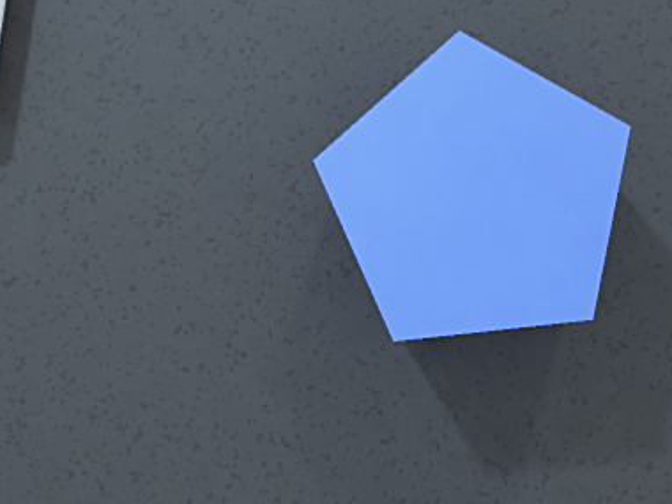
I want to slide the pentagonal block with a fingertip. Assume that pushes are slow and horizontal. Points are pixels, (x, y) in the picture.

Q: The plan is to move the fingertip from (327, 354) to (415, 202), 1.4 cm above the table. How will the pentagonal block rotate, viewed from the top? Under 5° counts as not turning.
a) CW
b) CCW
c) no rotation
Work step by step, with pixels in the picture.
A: In the picture, it goes mostly up.
The center of mass is at (473, 207).
The push's line passes left of the center of mass.
Pushing up, left of the center of mass, turns it clockwise.
Answer: a
